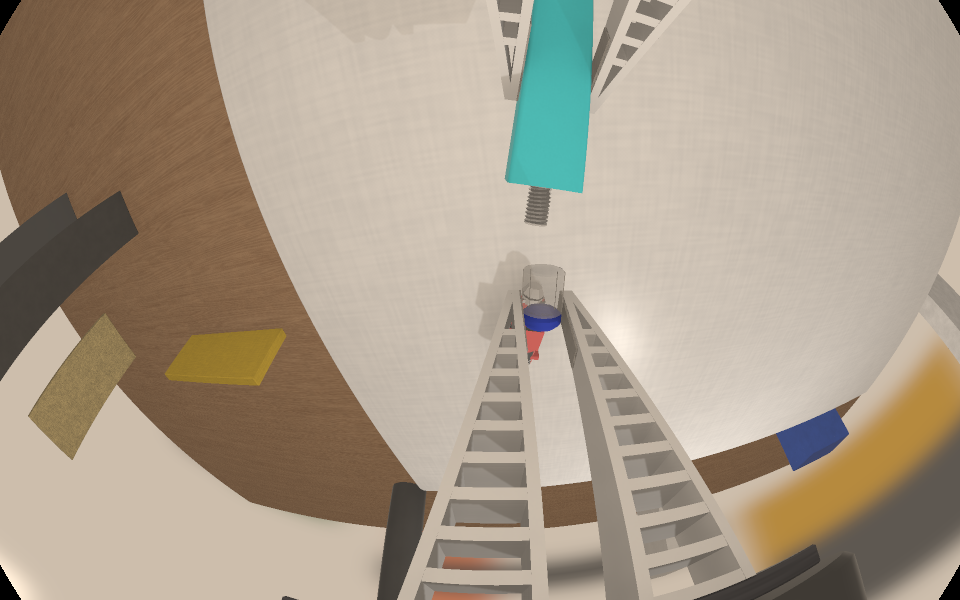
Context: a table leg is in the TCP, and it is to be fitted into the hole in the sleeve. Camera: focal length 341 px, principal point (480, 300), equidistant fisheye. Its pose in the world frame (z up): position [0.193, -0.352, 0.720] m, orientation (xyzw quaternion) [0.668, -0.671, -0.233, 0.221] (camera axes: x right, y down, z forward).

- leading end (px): (535, 223)
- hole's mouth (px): (544, 270)
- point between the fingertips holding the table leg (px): (550, 98)
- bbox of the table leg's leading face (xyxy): [523, 221, 547, 226]
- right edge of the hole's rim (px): (557, 270)
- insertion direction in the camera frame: [0.01, 0.92, 0.40]
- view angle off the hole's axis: 72°
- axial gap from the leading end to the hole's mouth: 16.2 mm
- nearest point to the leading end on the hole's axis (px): (546, 229)
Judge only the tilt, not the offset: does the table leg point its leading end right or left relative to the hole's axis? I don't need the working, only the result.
left
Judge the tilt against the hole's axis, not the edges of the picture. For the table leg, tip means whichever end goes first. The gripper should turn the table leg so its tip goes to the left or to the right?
So the tip goes to the right.
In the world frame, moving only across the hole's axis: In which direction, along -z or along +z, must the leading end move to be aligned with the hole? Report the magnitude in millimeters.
10.7 mm +z
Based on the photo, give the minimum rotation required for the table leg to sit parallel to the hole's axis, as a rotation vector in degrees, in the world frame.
[1, 0, 6]
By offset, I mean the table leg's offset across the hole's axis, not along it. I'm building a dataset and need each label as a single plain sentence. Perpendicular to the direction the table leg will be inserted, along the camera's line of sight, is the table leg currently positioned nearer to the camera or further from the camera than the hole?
It is positioned further from the camera.
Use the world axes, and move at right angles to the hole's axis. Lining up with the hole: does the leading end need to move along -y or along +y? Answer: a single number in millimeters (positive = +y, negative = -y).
-2.7
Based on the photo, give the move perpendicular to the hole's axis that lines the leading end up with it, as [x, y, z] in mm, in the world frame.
[2.7, -2.7, 10.7]
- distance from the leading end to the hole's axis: 11.4 mm
